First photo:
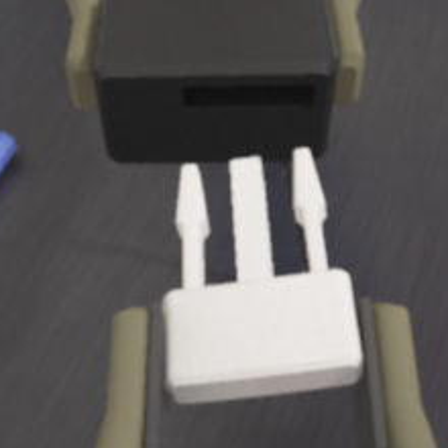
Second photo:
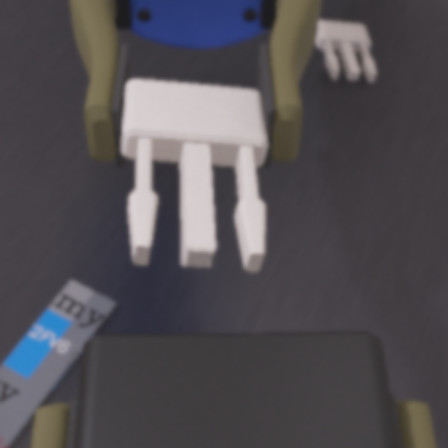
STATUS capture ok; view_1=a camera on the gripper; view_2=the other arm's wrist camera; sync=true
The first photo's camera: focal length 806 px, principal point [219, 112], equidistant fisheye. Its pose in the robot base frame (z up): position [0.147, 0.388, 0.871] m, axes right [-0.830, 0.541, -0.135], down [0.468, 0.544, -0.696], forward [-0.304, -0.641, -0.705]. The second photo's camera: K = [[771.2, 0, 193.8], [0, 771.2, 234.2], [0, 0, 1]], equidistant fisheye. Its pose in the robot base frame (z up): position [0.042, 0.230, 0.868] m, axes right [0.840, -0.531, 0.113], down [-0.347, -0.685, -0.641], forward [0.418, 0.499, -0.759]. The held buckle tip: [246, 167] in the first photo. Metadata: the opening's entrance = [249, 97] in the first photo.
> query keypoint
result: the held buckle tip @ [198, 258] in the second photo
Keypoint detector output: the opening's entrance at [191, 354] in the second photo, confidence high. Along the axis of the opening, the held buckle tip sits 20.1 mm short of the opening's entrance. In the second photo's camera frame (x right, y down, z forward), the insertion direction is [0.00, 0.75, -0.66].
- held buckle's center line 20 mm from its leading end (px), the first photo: [253, 252]
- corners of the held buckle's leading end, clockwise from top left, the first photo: [181, 166], [308, 148], [310, 168], [187, 185]
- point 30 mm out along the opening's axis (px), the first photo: [255, 214]
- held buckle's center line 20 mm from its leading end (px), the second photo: [195, 180]
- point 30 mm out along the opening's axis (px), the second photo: [192, 224]
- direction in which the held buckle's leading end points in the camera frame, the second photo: [0.03, 0.78, -0.63]
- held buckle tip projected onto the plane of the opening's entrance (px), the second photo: [199, 349]
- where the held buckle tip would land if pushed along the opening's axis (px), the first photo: [243, 92]
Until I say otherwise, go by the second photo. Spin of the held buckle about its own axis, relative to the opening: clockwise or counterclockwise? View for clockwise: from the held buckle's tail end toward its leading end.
counterclockwise
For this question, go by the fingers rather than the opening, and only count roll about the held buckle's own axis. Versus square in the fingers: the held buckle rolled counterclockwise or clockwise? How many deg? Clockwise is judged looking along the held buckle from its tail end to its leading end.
9° counterclockwise
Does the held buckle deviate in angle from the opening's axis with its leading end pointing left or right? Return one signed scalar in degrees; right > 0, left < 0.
2
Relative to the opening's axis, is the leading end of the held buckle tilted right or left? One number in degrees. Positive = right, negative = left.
2
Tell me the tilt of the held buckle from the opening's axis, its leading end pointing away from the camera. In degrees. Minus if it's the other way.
3
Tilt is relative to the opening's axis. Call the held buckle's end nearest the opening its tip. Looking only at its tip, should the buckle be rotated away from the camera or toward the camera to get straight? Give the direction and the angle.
Toward the camera, 3°
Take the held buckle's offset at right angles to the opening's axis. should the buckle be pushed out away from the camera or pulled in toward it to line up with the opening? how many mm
pushed out away from the camera, 1 mm
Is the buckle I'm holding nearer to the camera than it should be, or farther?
It's nearer than it should be.
